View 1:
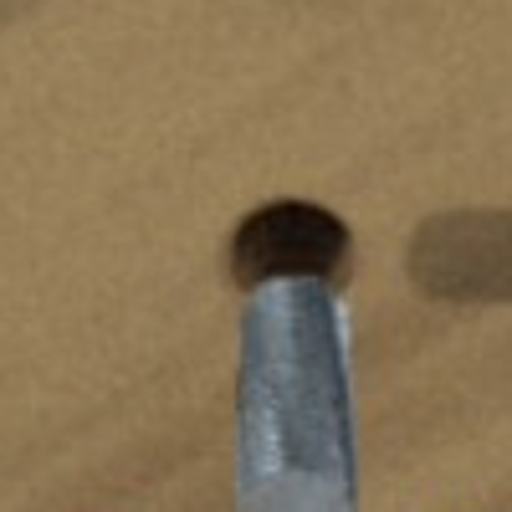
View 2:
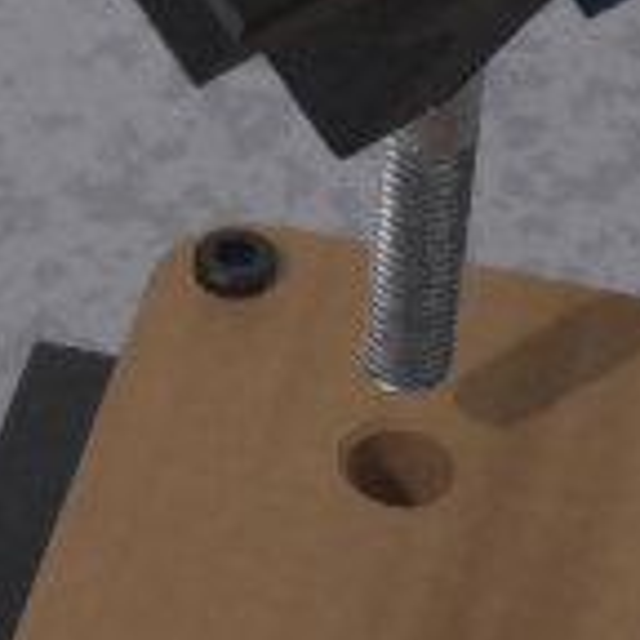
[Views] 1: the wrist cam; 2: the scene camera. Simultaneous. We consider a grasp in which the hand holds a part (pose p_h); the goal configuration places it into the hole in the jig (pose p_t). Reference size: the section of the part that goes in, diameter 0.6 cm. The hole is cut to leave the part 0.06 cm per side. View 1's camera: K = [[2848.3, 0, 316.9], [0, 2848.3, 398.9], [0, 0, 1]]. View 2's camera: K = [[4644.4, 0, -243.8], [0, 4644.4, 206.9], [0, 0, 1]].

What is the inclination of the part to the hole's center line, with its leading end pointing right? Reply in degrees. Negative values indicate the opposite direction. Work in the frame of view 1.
0.1
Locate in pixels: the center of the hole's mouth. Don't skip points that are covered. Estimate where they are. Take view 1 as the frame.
(293, 263)
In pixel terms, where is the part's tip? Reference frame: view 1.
(293, 322)
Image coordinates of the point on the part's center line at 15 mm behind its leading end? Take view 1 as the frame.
(294, 460)
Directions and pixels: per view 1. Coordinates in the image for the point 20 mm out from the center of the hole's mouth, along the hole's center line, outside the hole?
(294, 434)
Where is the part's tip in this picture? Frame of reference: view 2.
(406, 365)
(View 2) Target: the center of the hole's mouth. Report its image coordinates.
(402, 461)
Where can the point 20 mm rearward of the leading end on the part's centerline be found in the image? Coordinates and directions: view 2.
(431, 134)
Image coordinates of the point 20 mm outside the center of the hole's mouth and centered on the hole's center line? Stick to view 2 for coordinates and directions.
(426, 239)
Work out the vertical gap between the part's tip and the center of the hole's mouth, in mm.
8.5 mm
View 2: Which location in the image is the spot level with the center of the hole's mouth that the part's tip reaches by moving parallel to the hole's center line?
(396, 456)
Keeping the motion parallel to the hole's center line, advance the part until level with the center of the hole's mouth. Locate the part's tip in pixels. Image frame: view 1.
(292, 255)
